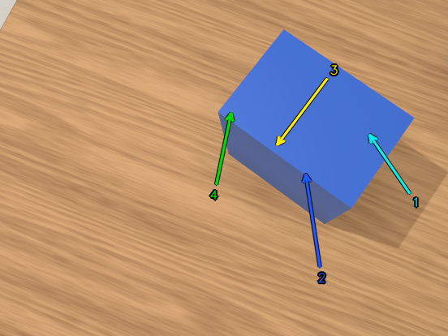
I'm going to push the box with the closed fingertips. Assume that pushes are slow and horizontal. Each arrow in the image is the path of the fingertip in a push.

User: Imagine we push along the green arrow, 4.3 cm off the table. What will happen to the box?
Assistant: It slides, and turns clockwise by about 30° (seen from above).
